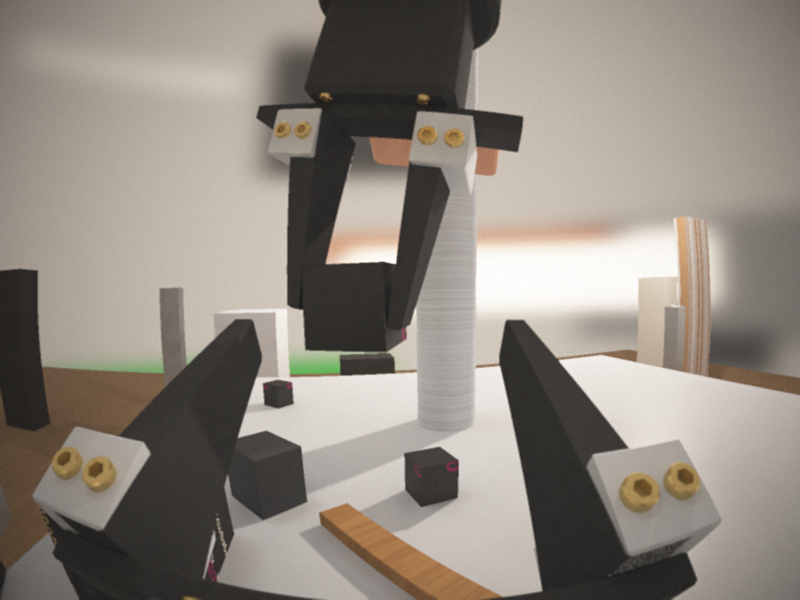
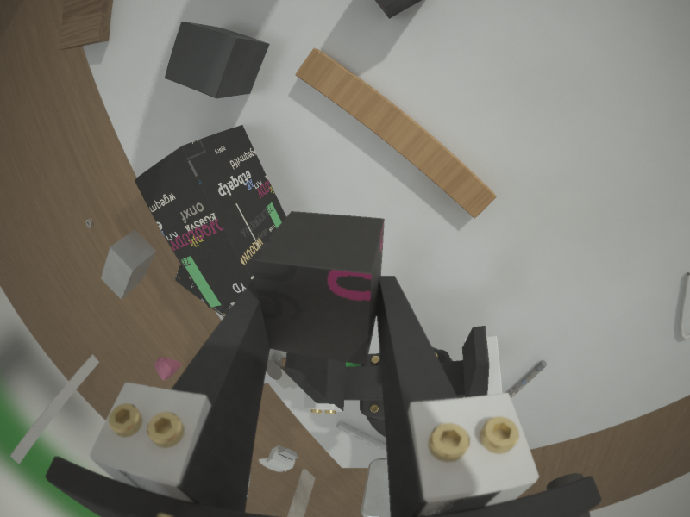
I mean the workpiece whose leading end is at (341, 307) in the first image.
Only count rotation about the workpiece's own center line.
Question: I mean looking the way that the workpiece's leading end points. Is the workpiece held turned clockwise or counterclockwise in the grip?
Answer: Clockwise
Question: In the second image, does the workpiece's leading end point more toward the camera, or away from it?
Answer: Away
